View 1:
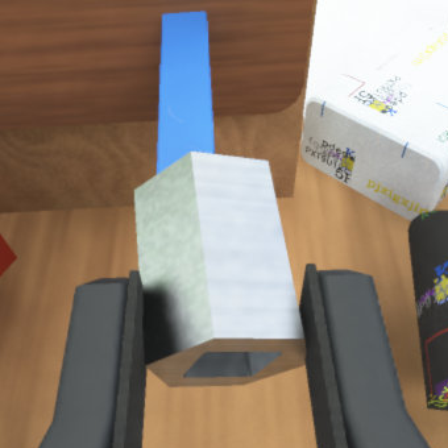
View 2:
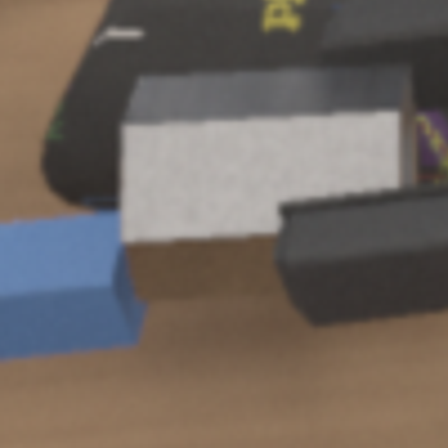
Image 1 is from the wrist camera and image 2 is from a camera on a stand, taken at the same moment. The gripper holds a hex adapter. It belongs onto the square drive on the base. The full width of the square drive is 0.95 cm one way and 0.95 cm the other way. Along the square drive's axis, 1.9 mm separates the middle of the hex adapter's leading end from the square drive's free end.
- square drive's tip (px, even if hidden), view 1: (188, 226)
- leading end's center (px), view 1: (207, 195)
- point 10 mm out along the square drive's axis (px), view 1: (189, 278)
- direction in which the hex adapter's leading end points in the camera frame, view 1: [-0.11, -0.89, 0.45]
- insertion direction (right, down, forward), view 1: [-0.03, -0.81, 0.58]
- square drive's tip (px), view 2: (133, 277)
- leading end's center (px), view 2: (135, 189)
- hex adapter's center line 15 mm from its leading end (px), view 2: (300, 180)
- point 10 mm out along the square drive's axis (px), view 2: (238, 266)
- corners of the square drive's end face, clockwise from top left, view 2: (129, 207), (155, 272), (136, 348), (110, 282)
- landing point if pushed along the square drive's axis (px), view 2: (116, 191)
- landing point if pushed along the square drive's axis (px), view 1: (207, 186)
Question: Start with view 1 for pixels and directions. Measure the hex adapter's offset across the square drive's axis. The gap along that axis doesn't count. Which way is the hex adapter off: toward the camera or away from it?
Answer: Toward the camera, 8.7 mm.
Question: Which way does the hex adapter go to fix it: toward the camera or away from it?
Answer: Away from the camera, 8.7 mm.
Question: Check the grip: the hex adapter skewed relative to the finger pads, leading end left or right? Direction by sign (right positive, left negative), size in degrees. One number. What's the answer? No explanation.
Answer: -5.3
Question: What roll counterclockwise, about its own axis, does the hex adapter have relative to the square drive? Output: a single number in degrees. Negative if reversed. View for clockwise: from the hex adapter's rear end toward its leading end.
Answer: -20.3
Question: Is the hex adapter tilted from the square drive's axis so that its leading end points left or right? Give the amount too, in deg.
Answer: 4.6° left
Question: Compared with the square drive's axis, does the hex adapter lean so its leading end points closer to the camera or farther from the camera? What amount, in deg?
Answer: 8.8° closer
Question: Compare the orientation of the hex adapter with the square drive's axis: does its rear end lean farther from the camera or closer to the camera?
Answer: farther
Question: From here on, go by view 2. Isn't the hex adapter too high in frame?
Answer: Yes
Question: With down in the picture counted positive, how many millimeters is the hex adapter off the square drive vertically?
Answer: -8.3 mm
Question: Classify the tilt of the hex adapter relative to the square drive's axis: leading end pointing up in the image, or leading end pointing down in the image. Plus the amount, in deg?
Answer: 3.0° up
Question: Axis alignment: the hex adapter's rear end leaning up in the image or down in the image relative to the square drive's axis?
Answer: down
